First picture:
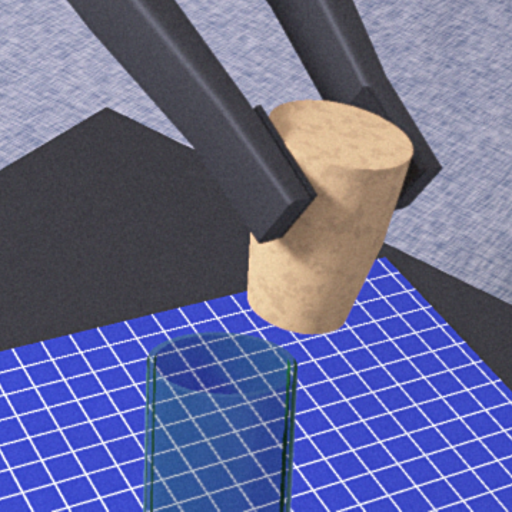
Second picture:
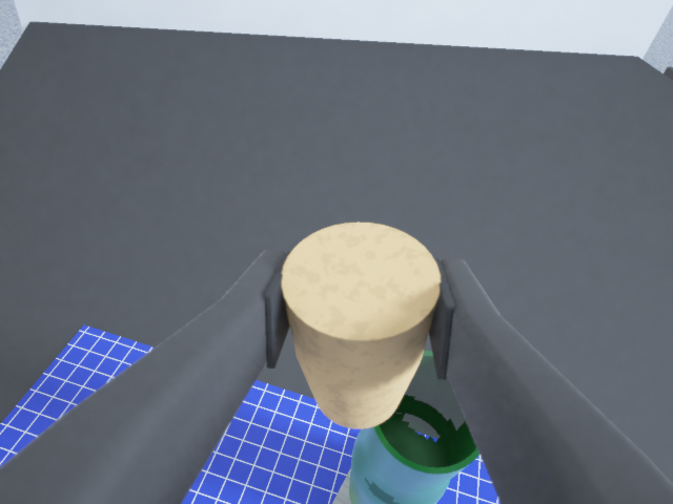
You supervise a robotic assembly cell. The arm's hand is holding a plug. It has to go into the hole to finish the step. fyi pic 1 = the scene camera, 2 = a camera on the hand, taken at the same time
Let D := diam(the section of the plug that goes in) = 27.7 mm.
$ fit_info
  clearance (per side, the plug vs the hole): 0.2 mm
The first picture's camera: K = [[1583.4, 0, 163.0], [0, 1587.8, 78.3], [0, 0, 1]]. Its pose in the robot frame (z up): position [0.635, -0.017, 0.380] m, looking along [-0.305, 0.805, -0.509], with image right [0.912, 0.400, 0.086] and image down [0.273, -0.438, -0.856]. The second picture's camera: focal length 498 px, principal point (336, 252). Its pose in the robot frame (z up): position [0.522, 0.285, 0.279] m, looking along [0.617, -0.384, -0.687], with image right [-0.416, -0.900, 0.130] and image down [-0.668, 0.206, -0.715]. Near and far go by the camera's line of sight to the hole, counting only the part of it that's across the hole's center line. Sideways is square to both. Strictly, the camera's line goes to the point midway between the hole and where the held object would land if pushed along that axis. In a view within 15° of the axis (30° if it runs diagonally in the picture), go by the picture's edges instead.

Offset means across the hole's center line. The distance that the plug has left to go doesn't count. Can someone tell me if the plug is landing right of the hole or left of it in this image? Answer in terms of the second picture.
It's landing left of it.
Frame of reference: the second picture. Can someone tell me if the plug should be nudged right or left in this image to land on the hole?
It should be nudged right.
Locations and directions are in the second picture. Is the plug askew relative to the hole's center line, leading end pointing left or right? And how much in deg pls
right, 5°
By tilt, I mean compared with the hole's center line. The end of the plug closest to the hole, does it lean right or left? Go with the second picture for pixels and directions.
It leans right.
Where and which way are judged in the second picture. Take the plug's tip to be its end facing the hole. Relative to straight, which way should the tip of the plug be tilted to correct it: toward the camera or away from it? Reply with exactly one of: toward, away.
away
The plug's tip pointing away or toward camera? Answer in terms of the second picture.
toward
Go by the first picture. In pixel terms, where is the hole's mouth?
(222, 363)
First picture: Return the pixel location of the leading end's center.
(296, 305)
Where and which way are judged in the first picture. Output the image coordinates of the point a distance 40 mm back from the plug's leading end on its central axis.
(339, 136)
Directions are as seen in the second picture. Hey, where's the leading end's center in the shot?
(357, 387)
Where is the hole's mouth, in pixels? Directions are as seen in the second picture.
(431, 408)
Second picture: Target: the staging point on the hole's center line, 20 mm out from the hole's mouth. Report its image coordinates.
(444, 384)
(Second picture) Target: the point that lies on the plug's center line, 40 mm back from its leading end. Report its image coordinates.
(360, 277)
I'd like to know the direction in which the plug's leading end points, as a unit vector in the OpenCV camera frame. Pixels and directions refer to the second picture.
[0.02, 0.71, 0.71]
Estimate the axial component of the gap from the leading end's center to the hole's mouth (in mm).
8.5 mm
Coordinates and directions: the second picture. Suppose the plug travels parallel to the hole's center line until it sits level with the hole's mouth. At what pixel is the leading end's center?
(356, 397)
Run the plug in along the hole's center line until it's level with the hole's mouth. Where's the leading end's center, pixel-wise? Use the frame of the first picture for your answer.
(295, 342)
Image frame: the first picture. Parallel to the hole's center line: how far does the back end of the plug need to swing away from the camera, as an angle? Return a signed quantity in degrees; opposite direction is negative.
9
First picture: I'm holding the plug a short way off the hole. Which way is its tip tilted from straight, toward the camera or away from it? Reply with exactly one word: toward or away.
away
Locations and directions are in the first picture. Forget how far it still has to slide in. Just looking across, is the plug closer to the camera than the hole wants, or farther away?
farther away
